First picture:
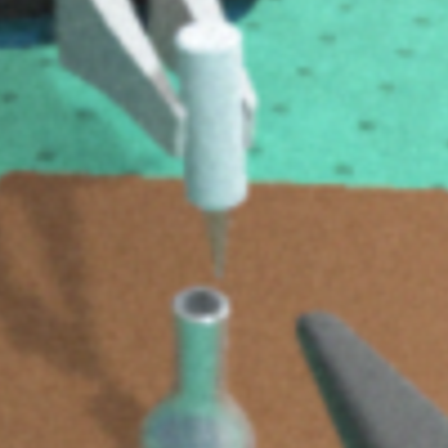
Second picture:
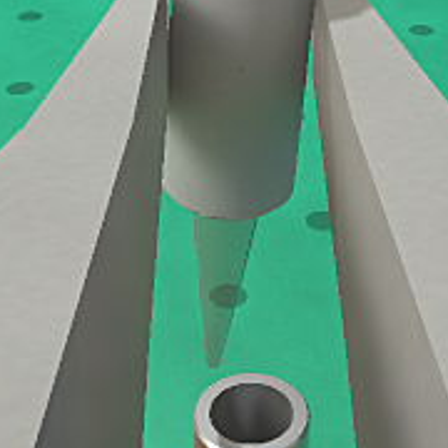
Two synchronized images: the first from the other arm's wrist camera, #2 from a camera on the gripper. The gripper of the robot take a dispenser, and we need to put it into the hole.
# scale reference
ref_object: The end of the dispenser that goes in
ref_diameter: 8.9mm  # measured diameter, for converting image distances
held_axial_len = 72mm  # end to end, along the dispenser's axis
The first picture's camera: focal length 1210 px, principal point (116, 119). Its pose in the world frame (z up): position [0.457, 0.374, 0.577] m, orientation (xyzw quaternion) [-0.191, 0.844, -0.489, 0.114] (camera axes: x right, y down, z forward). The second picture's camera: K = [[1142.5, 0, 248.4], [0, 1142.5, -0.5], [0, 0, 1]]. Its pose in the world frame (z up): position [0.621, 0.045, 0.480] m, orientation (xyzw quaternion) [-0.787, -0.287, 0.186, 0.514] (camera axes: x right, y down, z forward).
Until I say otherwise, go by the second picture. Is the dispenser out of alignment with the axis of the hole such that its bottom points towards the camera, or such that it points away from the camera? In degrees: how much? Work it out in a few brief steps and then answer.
If it were straight, the dispenser would be seen about 49° from end-on
It's seen about 47° from end-on
Its top leans 49 - 47 = 2° towards the camera, so its bottom points away from the camera
Answer: Away, 2°
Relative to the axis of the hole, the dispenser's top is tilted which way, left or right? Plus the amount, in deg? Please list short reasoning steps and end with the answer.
Bottom at (213, 363)
30 mm back along its center line: (229, 162)
If it were straight, that would be at (210, 158)
The difference has a component of 19.2 px right
At about 8.69 px/mm, that's 19.2 / 8.69 = 2.2 mm
Its top leans asin(2.2 / 30) = 4° that way, so its bottom points left
Answer: Right, 4°
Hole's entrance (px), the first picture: (201, 303)
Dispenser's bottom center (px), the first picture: (219, 278)
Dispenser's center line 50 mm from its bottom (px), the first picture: (211, 116)
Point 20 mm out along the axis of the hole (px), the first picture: (203, 242)
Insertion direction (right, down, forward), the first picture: [0.01, 0.87, 0.50]
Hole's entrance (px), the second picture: (251, 412)
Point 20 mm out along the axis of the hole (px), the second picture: (251, 285)
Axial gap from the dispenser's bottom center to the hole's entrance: 7.7 mm
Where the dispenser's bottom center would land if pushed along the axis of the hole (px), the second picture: (213, 410)
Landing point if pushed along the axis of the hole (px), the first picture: (218, 301)
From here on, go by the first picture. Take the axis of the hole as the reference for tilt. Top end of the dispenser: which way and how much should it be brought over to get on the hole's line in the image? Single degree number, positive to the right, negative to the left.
4°
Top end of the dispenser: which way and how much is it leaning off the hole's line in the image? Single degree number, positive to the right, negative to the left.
-4°
